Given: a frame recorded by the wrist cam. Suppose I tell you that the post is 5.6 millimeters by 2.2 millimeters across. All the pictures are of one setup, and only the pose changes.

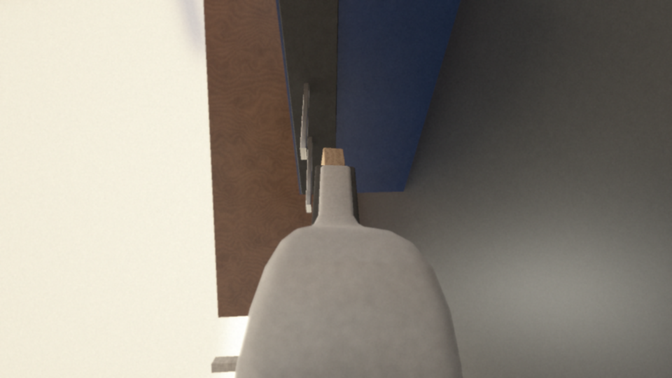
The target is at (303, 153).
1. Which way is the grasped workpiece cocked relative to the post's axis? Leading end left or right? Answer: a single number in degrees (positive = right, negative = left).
-1

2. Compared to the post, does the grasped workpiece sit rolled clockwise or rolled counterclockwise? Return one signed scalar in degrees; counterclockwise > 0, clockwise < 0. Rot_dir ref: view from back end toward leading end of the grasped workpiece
-7

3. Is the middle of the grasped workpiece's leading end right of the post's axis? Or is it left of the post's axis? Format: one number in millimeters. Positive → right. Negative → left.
10

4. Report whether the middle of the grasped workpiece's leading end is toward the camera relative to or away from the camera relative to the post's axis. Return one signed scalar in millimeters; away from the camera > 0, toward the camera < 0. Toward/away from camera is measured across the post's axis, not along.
-1

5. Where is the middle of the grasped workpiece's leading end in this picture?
(331, 159)

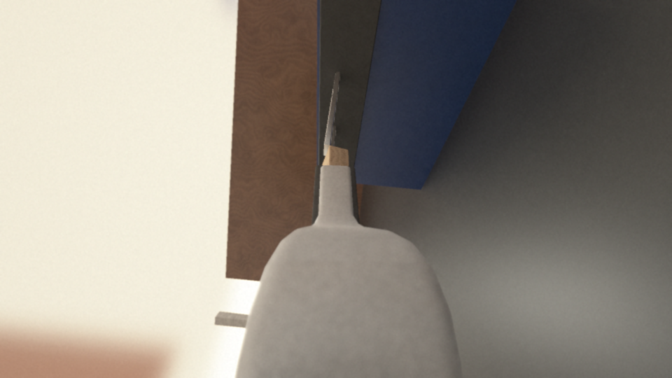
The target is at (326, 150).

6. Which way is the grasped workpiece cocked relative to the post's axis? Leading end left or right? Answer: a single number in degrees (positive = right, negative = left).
-5

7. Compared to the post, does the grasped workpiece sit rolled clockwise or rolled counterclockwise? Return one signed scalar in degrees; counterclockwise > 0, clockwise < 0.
-14

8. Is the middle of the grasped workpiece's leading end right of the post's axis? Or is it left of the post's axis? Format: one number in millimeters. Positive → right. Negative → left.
3

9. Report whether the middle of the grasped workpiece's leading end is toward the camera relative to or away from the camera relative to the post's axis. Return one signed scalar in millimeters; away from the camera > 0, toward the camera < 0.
-1

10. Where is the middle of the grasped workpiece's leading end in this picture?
(334, 158)

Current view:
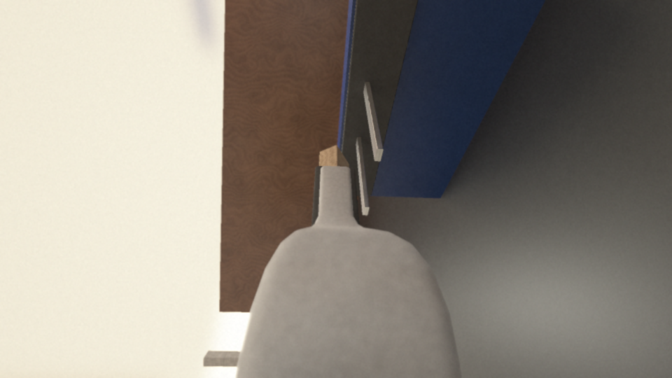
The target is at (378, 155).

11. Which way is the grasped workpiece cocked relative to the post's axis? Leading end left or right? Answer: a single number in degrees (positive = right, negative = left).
0

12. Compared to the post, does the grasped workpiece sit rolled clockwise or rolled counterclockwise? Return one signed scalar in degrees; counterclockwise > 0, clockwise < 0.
30

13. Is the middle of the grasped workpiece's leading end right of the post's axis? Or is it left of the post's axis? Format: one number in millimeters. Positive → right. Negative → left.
-16

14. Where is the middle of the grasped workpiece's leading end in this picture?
(334, 158)

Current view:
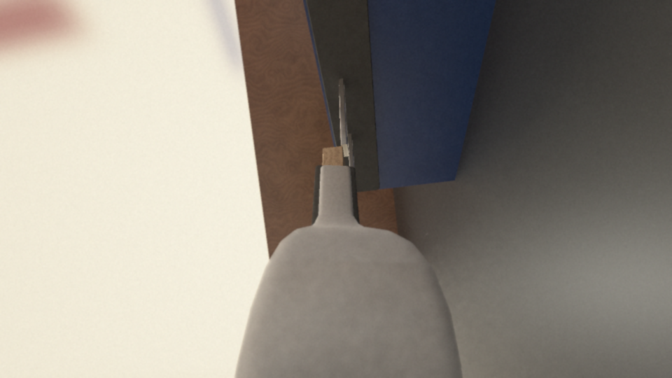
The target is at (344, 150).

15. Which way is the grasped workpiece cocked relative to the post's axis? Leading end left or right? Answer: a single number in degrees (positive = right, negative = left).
0

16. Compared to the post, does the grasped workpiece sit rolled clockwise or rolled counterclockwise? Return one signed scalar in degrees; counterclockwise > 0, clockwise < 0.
-2

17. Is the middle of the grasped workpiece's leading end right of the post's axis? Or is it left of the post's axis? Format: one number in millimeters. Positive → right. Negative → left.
-4

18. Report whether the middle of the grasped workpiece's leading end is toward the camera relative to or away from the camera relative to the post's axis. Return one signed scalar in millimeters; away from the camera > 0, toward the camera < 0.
2

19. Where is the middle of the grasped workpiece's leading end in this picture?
(334, 158)

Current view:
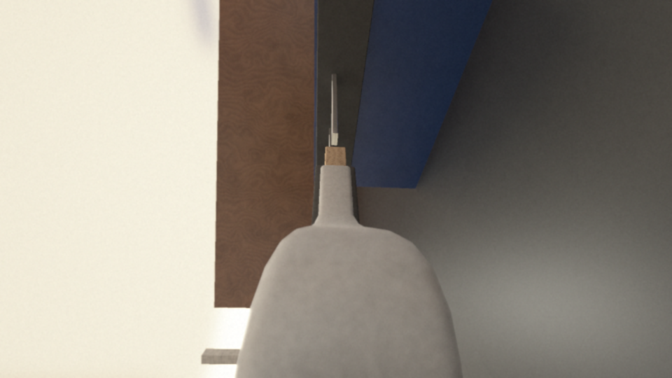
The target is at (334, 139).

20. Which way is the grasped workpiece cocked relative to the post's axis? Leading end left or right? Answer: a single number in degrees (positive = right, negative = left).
0

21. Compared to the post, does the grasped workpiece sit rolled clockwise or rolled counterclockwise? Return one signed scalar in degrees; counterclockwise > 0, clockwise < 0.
0

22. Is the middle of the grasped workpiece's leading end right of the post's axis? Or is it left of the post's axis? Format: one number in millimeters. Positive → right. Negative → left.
0

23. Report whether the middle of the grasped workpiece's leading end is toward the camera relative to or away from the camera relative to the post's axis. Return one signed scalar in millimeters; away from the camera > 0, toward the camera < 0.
0

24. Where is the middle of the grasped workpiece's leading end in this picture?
(334, 157)

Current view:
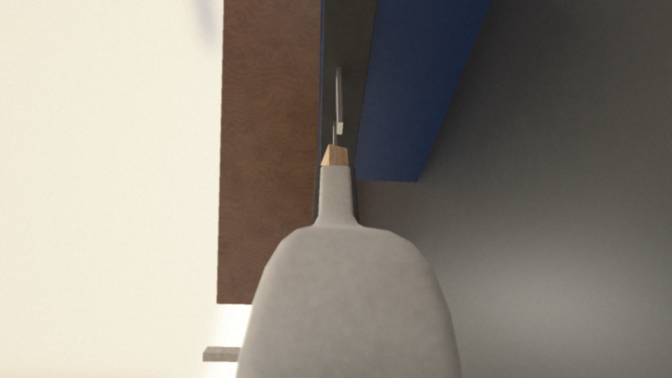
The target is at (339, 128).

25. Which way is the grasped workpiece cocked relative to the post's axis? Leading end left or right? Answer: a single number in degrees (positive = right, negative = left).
-1

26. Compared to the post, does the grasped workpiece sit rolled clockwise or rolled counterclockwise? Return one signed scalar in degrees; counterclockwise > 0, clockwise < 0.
-15

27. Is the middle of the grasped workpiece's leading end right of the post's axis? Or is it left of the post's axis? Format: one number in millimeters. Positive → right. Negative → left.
-2

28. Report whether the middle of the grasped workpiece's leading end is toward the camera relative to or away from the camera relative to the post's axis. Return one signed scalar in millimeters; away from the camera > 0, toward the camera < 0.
0

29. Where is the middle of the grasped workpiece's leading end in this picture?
(333, 156)

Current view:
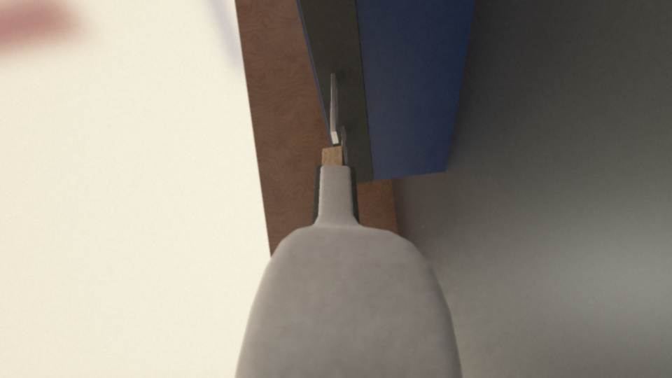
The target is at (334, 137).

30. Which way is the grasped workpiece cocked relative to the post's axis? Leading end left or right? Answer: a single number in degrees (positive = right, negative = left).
0

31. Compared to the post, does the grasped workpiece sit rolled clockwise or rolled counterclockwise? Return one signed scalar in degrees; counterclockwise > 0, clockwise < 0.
0

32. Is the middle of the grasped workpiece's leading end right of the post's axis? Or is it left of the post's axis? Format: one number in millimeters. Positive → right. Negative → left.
0

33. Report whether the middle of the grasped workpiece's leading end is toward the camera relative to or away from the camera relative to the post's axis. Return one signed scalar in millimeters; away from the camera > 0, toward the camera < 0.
0

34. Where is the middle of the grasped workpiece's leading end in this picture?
(334, 157)
